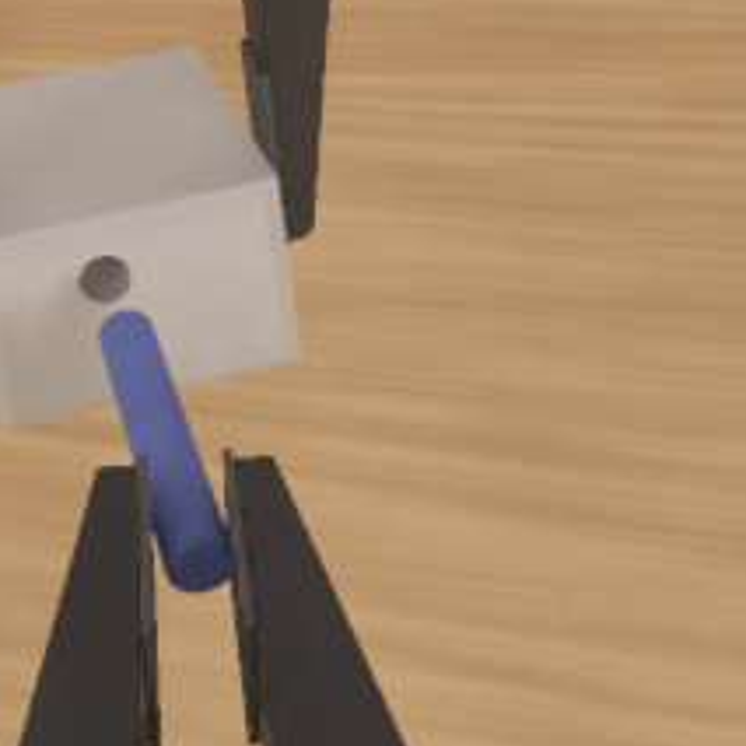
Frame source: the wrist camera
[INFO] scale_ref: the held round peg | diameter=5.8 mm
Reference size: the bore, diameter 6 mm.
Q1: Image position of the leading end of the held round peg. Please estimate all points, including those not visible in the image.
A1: (125, 332)

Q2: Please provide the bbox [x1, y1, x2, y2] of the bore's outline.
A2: [79, 256, 132, 303]

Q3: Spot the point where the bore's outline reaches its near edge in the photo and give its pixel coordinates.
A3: (98, 257)

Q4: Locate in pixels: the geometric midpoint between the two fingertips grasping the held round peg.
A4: (187, 506)

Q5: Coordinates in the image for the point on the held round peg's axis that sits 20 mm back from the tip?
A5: (158, 434)

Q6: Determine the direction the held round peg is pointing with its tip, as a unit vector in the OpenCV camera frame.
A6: [-0.22, -0.44, 0.87]

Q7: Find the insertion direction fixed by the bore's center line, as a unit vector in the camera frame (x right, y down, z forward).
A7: [-0.22, -0.44, 0.87]

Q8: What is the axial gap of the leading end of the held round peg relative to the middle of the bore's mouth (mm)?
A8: 16.2

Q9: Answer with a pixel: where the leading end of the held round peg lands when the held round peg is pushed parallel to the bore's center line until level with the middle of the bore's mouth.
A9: (103, 264)

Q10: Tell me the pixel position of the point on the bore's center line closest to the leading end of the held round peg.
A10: (127, 348)

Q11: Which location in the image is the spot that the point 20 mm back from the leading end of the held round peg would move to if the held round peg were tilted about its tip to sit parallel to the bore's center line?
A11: (158, 434)

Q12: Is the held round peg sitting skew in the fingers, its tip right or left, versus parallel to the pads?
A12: Left

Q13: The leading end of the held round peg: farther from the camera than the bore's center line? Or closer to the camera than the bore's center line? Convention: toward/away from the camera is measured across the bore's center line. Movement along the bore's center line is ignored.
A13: Closer
